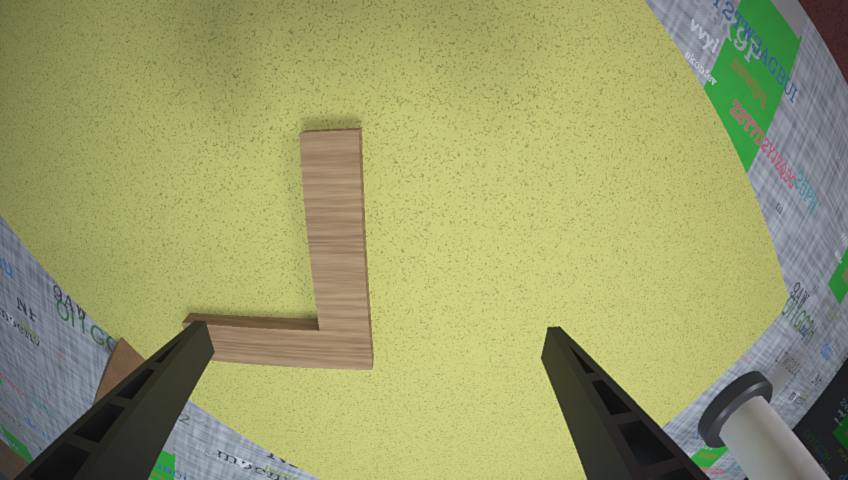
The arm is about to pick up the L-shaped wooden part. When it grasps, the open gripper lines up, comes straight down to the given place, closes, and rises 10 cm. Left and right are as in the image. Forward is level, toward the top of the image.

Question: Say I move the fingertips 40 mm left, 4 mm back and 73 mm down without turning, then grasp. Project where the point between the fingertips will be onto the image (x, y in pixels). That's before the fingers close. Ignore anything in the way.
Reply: (297, 252)

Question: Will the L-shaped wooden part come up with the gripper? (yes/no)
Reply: no

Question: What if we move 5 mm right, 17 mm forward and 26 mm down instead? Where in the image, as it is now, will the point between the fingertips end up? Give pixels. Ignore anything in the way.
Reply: (392, 246)

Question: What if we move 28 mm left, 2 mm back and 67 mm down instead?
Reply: (319, 254)

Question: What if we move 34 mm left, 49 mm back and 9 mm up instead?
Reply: (280, 471)

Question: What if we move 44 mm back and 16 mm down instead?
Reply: (383, 414)
